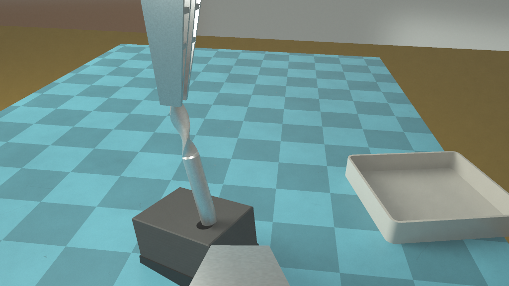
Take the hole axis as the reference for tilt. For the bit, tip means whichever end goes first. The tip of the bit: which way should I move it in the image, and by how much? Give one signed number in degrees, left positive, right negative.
6°

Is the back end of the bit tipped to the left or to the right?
left

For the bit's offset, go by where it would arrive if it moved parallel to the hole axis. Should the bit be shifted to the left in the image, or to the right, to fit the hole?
It should be shifted to the left.

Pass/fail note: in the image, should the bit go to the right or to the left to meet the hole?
To the left

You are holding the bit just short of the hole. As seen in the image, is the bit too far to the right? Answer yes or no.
Yes
